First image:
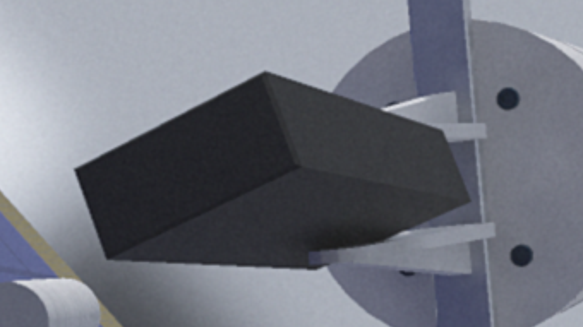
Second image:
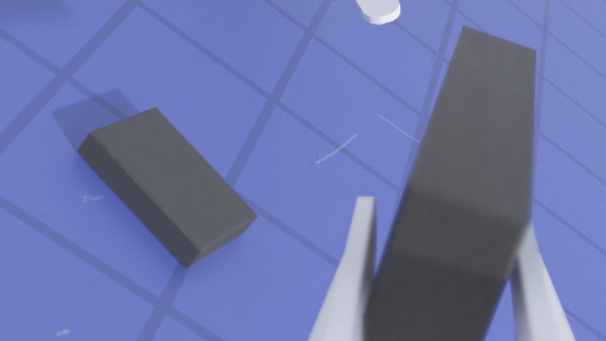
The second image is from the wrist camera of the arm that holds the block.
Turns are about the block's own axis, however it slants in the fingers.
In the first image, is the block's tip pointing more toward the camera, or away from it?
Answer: toward

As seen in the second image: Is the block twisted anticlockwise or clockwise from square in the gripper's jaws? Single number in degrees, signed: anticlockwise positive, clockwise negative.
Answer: -18.2

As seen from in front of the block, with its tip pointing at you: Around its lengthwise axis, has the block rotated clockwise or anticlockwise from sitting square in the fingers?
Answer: anticlockwise

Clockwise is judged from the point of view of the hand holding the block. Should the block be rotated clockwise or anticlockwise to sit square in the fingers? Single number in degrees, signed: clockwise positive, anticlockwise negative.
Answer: -18.2
